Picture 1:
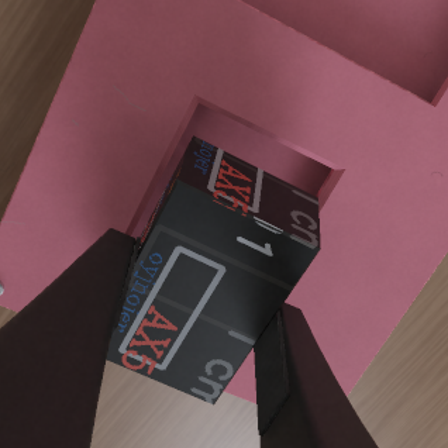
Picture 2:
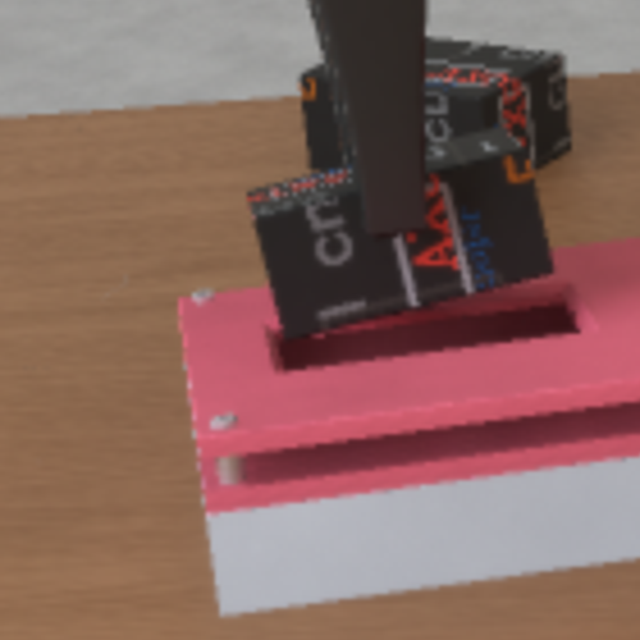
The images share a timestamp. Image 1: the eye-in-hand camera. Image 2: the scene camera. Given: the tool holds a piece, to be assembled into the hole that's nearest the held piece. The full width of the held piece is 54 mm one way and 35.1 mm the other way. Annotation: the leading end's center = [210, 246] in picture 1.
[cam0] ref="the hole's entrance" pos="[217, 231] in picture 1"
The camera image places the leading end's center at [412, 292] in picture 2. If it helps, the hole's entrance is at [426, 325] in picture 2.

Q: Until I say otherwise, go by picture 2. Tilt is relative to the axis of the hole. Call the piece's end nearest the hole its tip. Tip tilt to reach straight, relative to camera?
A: 2° away from the camera.

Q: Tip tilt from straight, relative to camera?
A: 2° toward the camera.

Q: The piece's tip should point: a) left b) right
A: a

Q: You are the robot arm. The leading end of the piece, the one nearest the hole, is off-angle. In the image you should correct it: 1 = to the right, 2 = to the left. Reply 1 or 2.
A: 2

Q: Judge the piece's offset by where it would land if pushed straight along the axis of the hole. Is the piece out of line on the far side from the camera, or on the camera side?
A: On the far side from the camera, 1 mm.

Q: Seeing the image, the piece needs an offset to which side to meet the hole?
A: The right
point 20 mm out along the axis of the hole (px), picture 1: [216, 267]
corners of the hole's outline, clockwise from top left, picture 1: [198, 104], [335, 172], [234, 340], [105, 287]
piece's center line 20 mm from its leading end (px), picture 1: [199, 291]
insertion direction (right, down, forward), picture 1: [-0.06, -0.38, 0.92]
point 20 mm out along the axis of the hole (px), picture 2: [415, 225]
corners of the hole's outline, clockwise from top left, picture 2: [272, 321], [561, 283], [589, 328], [284, 369]
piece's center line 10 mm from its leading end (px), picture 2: [400, 243]
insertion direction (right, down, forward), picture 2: [0.11, 0.93, 0.36]
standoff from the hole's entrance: 7 mm
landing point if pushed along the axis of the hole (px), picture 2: [416, 324]
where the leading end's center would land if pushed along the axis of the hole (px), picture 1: [210, 235]

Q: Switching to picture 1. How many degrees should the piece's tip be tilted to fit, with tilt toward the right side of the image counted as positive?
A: -5°

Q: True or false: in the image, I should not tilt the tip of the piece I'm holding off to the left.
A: False
